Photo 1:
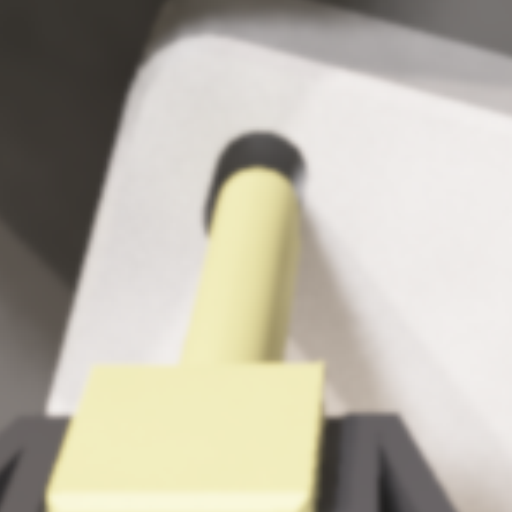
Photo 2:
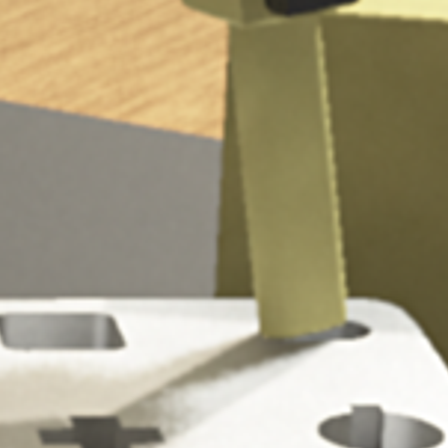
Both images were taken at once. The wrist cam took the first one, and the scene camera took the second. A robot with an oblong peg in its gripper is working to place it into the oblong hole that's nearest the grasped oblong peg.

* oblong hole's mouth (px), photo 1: (255,197)
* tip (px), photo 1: (260,225)
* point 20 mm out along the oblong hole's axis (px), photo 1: (253,250)
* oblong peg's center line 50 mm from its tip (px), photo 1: (215,458)
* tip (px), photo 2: (303,325)
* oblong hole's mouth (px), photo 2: (319,329)
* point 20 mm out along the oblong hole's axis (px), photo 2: (327,203)
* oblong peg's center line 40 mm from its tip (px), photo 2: (277,70)
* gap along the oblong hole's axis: 1.1 mm
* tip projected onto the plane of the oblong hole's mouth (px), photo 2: (303,332)
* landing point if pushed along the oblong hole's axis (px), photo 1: (260,222)

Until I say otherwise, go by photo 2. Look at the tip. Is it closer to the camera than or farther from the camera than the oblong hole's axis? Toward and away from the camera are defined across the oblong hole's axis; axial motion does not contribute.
closer

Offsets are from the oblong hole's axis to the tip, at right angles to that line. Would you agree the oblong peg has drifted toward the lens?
Yes

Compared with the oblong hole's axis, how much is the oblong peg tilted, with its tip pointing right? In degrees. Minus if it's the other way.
9

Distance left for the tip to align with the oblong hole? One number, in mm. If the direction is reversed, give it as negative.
-2.5

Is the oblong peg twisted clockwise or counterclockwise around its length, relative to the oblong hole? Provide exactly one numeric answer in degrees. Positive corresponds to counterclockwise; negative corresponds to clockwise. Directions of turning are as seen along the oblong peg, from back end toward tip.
18
